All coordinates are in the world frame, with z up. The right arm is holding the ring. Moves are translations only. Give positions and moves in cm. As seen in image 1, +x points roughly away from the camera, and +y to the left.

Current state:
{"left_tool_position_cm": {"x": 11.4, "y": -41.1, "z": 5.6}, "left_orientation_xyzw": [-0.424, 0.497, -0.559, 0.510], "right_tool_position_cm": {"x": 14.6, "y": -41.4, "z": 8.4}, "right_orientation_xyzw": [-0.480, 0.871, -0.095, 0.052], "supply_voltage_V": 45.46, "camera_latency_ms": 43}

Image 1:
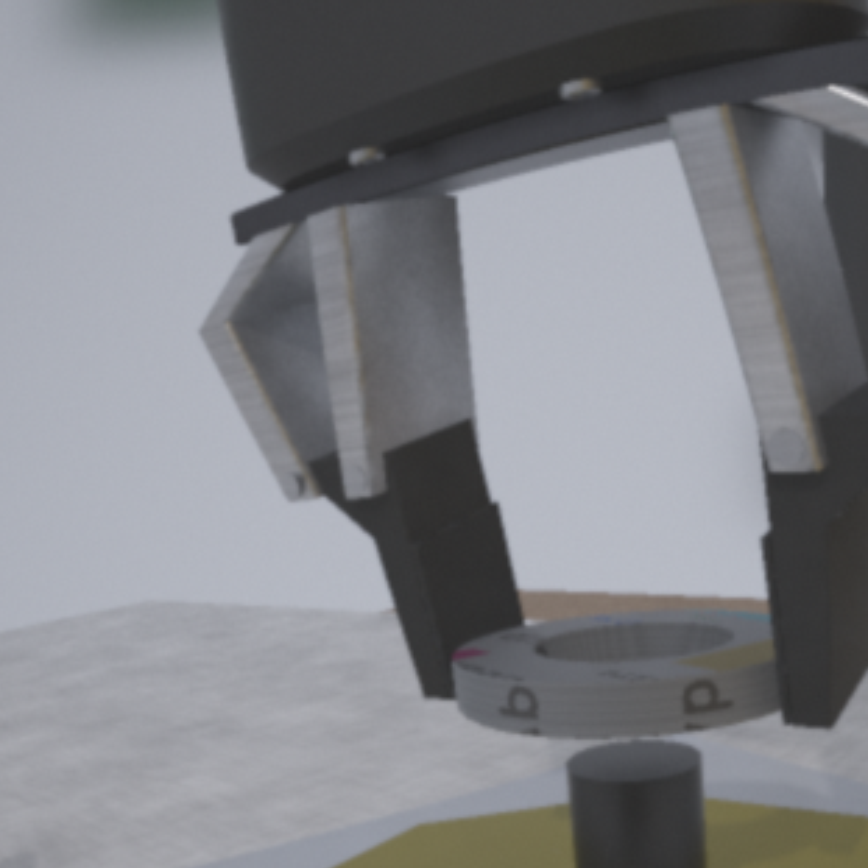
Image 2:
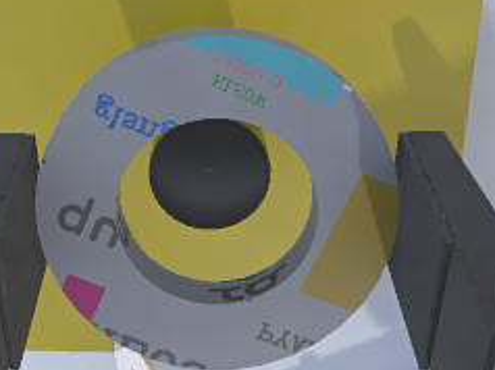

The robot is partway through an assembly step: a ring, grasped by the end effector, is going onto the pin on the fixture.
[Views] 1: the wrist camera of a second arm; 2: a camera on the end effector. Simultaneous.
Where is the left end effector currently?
{"x": 11.4, "y": -41.1, "z": 5.6}
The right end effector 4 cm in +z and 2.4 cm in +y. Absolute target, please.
{"x": 14.6, "y": -39.0, "z": 12.4}
